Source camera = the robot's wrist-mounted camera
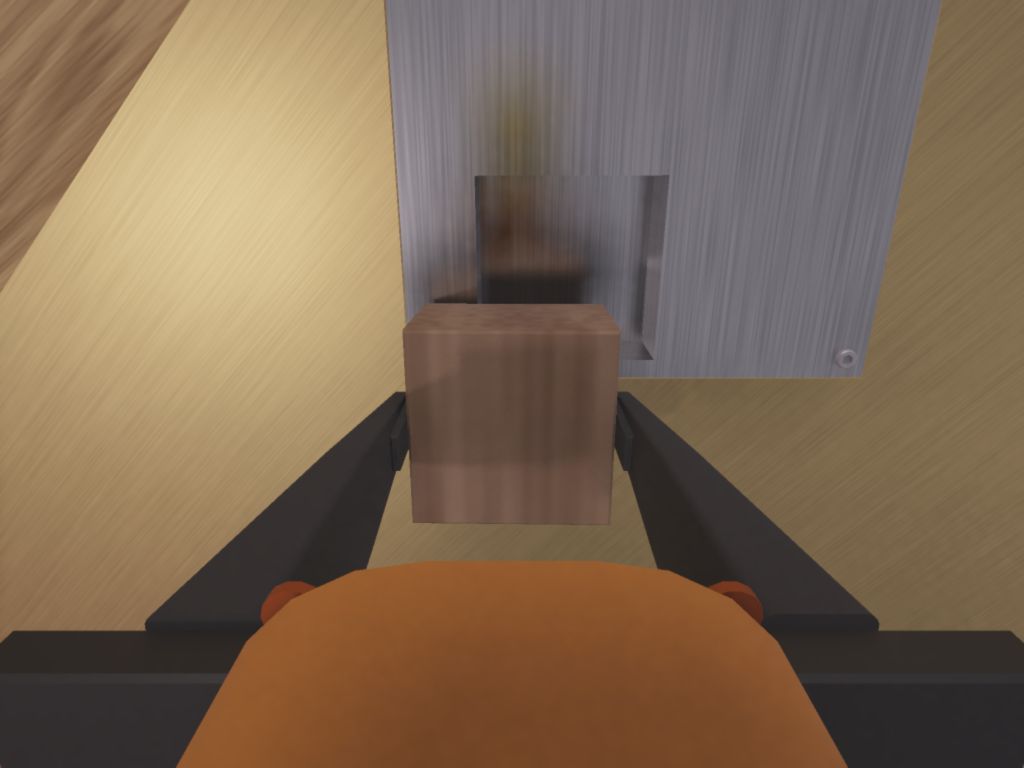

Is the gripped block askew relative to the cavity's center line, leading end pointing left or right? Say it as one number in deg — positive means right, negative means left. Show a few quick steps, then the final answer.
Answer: Leading end at [513, 387]
20 mm back along its center line: [512, 416]
If it were straight, that would be at [513, 422]
The difference has a component of 0.5 px left
At about 4.73 px/mm, that's 0.5 / 4.73 = 0.1 mm
Its back end leans asin(0.1 / 20) = 0° that way
So: 0
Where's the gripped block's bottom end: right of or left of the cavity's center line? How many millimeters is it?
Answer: left, 16.6 mm
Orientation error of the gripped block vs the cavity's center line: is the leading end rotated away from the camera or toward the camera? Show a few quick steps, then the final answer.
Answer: Leading end at [513, 387]
20 mm back along its center line: [512, 416]
If it were straight, that would be at [513, 422]
The difference has a component of 5.6 px toward the camera
At about 4.33 px/mm, that's 5.6 / 4.33 = 1.3 mm
Its back end leans asin(1.3 / 20) = 4° that way, so its leading end points away from the camera
So: away
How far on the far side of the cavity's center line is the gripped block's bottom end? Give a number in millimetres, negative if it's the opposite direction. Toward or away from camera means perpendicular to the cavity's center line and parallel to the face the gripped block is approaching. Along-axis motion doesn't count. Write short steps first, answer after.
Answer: Leading end at [513, 387], cavity at [568, 272]
Gap along the axis ≈ 4.3 mm
Pushed straight in, it lands at [513, 381]
Its miss has a component of 99.8 px away from the camera
Scale that way ≈ 4.01 px/mm
Offset = 99.8 / 4.01 = 24.9 mm
So: 24.9
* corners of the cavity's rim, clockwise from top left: [474, 175], [669, 175], [653, 359], [478, 360]
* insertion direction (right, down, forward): [0.01, -0.36, 0.93]
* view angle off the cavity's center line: 12°
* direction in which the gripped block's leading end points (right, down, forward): [0.02, -0.30, 0.95]
